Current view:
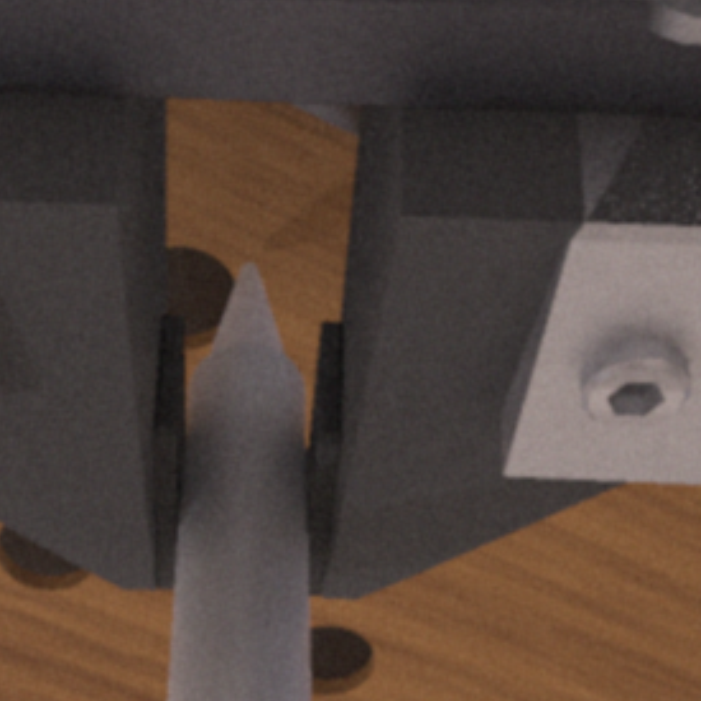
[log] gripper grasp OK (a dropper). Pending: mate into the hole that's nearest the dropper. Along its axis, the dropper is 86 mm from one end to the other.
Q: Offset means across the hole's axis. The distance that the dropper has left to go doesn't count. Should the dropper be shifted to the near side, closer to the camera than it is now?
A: No

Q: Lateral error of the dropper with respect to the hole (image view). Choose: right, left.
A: Right
